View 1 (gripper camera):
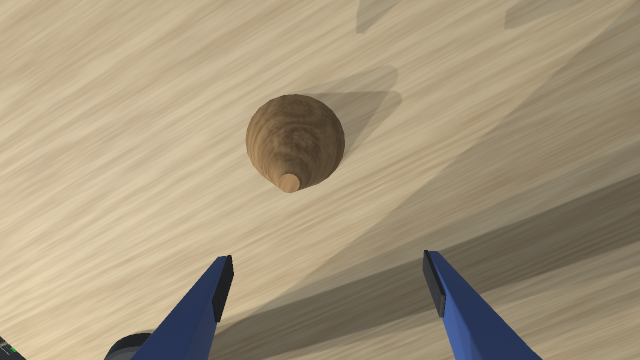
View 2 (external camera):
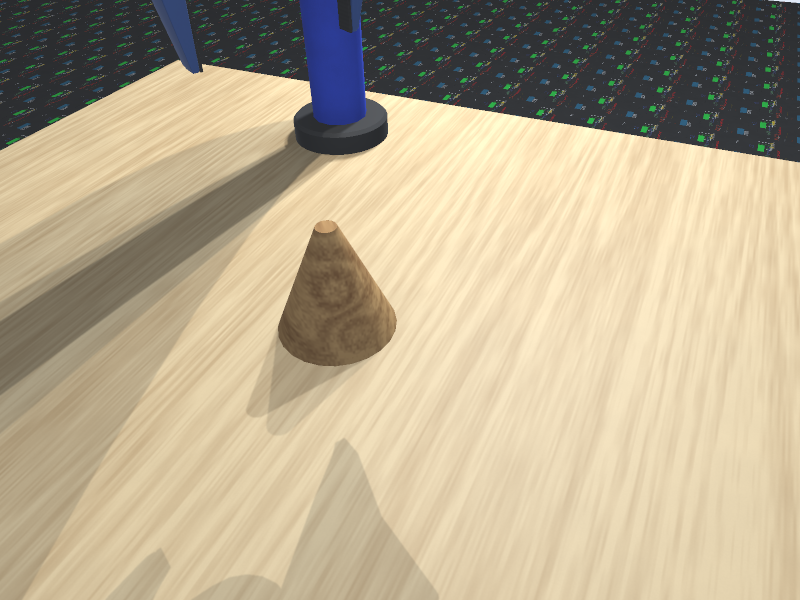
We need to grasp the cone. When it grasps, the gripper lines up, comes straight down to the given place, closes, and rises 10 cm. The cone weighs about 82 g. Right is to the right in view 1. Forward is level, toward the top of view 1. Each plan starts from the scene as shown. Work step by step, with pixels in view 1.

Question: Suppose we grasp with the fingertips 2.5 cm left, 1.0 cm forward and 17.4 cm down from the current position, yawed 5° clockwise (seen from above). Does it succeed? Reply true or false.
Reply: Open fingertips: (241, 109) and (338, 114)
Their height above the table: 0.9 cm
Way in: clear.
The fingers overlap it by 2.6 cm from their tips.
They meet a corner or a slope.
That's too steep for friction to hold.
Answer: false

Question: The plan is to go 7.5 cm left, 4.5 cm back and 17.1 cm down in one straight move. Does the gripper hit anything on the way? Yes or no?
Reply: Path of the gripper's tip: (327, 262) to (226, 182)
Height above the table: 18.3 cm to 1.2 cm
After 13.3 cm, a finger hits the cone at (298, 189).
Answer: Yes

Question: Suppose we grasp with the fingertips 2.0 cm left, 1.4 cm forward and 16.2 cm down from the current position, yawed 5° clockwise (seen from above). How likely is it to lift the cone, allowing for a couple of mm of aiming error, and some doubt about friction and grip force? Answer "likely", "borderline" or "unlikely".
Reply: Open fingertips: (244, 108) and (345, 113)
Their height above the table: 2.1 cm
Way in: clear.
The fingers overlap it by 0.5 cm from their tips.
They only catch its edge, so the first finger pushes it aside.
Answer: unlikely

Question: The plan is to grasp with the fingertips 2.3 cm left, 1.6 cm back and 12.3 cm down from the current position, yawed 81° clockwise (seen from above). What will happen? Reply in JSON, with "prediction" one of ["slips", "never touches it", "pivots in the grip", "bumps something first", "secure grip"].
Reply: Open fingertips: (276, 120) and (300, 219)
Their height above the table: 6.0 cm
Way in: clear.
The fingers overlap it by 1.4 cm from their tips.
Width at the pads: 2.4 cm
Once gripped, the pads press on it about 25° from head-on.
Weight: about 82 g
Center of mass: (293, 153), 0.0 cm horizontally from the middle of where it's gripped
The pads can hold that.
Answer: {"prediction": "secure grip"}

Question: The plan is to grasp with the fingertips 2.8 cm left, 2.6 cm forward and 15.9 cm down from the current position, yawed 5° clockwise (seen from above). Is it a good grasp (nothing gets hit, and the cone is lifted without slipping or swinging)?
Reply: Open fingertips: (231, 92) and (335, 97)
Their height above the table: 2.4 cm
Way in: clear.
Between the pads: nothing. They close 1.1 cm to the side of it.
Answer: No.

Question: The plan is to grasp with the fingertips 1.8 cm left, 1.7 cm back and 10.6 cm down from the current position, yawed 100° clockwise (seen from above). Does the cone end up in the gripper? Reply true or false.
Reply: Open fingertips: (287, 233) and (302, 129)
Their height above the table: 7.7 cm
Way in: clear.
Between the pads: nothing. They close 0.2 cm short of it.
Answer: false
